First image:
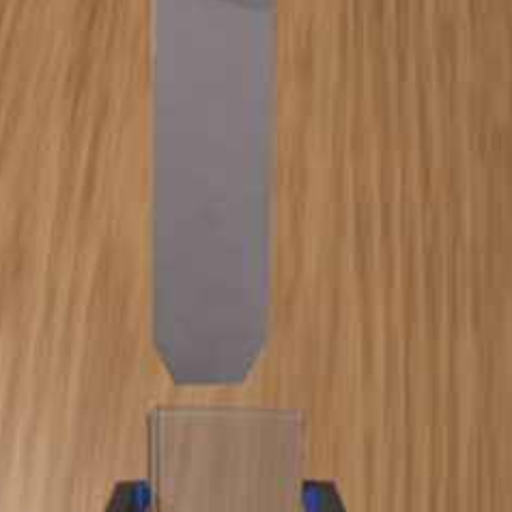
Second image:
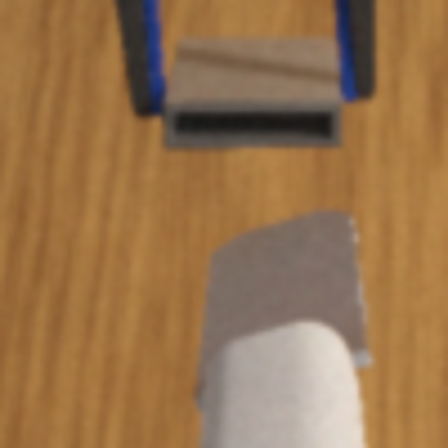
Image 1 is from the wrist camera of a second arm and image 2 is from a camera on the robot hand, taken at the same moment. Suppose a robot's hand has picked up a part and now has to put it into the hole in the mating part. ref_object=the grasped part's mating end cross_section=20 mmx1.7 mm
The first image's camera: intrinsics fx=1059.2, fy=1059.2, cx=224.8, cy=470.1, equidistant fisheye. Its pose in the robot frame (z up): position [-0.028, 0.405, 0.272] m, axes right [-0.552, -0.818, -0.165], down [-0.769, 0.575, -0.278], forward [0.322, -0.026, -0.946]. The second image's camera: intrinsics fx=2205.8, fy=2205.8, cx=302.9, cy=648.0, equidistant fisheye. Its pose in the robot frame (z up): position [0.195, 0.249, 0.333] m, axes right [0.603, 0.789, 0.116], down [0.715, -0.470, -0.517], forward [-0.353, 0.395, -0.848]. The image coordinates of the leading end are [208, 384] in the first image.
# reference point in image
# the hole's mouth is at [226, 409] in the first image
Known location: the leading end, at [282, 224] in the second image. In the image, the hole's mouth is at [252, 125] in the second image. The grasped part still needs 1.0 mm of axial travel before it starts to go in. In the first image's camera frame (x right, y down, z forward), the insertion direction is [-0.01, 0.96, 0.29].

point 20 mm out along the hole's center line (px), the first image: [228, 284]
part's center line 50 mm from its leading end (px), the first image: [212, 89]
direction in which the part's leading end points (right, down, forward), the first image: [-0.01, 0.96, 0.29]
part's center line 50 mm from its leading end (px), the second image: [282, 332]
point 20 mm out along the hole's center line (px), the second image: [250, 158]
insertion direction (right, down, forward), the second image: [-0.01, -0.44, 0.90]
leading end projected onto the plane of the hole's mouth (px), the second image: [282, 222]
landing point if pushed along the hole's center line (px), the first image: [208, 389]
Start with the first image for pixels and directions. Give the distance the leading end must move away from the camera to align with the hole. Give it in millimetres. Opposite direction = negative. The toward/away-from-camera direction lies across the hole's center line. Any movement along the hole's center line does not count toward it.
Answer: -14
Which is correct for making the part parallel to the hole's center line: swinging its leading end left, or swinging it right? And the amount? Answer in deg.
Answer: 0.0 degrees
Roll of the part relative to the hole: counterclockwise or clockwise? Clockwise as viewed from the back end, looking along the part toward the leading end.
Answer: counterclockwise
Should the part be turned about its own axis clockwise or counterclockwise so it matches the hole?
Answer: clockwise
